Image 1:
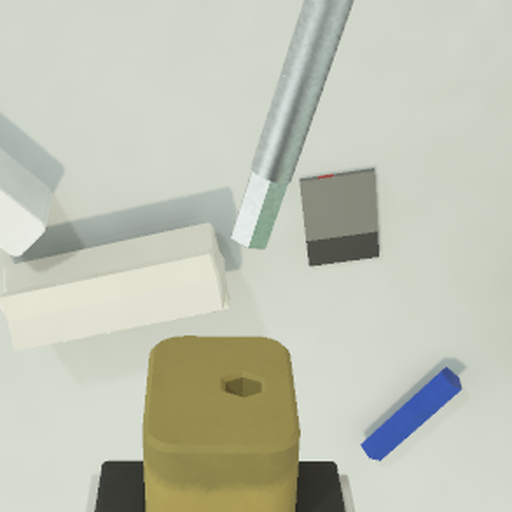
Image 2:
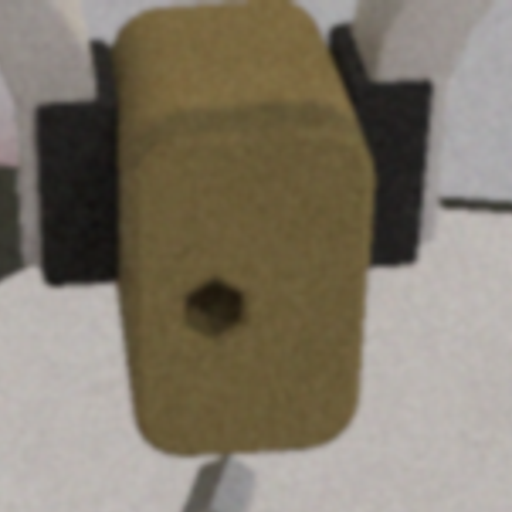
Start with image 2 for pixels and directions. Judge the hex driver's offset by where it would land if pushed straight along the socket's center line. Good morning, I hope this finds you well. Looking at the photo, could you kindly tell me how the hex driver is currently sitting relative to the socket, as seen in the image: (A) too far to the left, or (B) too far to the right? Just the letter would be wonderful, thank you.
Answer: A

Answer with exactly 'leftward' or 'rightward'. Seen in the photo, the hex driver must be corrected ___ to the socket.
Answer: rightward

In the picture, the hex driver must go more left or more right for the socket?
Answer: More right

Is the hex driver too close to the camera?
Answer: No.

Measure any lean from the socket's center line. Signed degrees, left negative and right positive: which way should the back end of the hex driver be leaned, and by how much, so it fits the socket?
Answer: +16°
